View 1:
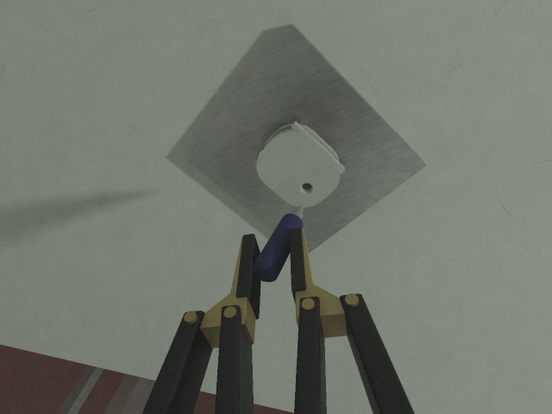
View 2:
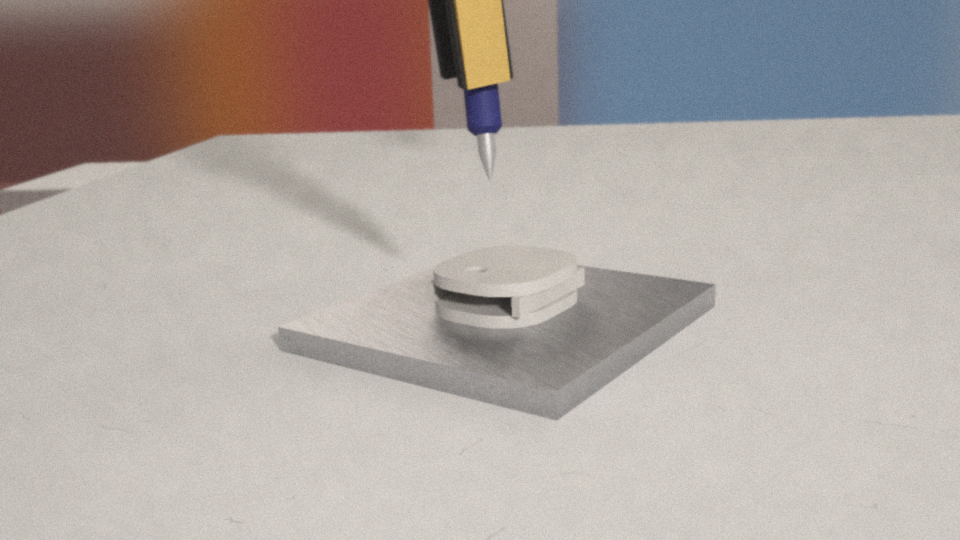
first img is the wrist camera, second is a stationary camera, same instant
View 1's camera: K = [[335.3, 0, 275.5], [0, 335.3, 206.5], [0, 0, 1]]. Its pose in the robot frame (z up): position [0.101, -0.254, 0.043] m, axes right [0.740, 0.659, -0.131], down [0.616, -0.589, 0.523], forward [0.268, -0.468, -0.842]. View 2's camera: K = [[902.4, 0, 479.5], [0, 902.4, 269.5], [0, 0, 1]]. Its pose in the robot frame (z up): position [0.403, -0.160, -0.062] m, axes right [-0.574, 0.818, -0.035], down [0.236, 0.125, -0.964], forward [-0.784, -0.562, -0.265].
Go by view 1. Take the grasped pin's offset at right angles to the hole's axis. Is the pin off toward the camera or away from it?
toward
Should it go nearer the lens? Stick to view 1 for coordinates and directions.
No
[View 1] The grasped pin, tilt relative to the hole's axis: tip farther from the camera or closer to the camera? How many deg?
3 degrees closer
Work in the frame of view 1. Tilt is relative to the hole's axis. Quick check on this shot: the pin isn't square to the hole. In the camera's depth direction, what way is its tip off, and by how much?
Toward the camera, 3°
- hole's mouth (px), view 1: x=306, y=188
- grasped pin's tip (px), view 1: x=302, y=205
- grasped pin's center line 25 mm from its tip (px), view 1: x=287, y=232
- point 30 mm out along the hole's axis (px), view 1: x=303, y=214
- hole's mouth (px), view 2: x=476, y=269
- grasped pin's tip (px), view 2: x=490, y=180
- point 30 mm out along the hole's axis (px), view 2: x=472, y=181
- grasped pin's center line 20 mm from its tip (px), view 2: x=484, y=119
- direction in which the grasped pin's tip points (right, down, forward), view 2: [0.10, 0.99, 0.04]
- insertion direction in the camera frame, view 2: [0.03, 0.96, 0.26]
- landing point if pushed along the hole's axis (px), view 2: x=493, y=267
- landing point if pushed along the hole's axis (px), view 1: x=305, y=179
